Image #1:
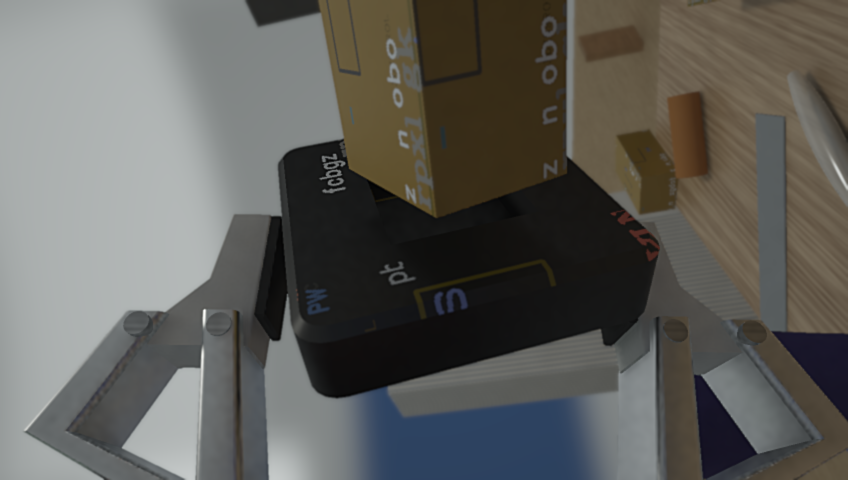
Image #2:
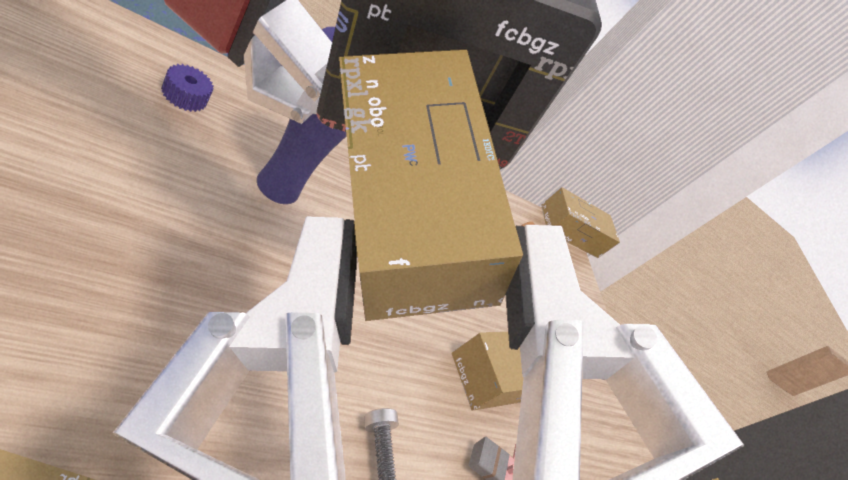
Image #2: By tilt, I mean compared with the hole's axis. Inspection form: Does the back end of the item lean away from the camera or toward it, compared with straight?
The back end leans 4° away from the camera.

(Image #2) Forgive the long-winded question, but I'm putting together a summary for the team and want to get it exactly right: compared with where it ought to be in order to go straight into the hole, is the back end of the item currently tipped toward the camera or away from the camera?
Away

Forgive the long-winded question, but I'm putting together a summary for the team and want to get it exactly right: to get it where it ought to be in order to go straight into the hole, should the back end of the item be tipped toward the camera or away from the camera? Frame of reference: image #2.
Toward

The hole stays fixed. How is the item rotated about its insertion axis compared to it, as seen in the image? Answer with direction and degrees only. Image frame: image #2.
counterclockwise 16 degrees

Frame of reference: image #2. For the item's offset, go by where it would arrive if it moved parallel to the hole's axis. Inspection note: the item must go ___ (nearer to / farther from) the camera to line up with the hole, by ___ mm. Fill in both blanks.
Farther from, 6.4 mm

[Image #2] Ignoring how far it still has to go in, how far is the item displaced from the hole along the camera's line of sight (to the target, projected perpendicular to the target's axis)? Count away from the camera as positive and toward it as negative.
-6.4 mm

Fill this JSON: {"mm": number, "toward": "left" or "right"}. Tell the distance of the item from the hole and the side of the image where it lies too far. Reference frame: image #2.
{"mm": 14.3, "toward": "left"}

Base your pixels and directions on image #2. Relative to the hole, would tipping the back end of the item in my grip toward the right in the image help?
No

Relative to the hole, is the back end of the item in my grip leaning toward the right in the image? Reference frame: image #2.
Yes
